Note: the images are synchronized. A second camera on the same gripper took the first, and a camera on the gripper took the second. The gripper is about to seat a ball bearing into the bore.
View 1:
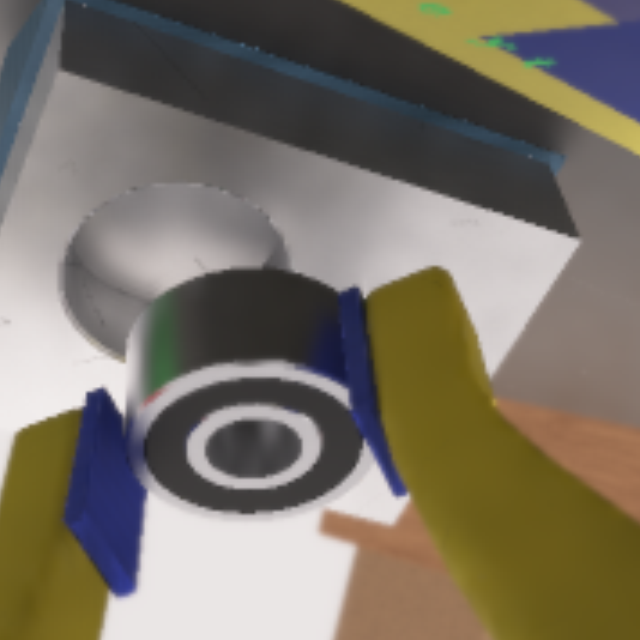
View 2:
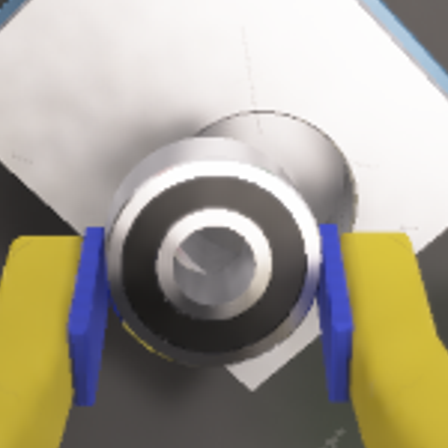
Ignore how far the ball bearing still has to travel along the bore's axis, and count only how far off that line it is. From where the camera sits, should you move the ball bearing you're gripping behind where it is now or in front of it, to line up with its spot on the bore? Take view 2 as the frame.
Behind
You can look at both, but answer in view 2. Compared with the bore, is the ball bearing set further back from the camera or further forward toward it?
Further forward
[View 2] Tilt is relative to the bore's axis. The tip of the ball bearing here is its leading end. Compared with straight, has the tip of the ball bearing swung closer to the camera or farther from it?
farther
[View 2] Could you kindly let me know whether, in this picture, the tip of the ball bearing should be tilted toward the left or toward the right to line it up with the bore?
The tip should be tilted toward the right.
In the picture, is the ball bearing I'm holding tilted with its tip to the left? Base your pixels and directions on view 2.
Yes
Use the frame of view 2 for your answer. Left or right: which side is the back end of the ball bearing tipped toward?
Right
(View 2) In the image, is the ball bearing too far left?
Yes
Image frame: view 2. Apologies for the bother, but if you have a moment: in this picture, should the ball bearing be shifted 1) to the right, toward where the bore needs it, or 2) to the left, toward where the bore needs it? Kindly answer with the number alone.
1
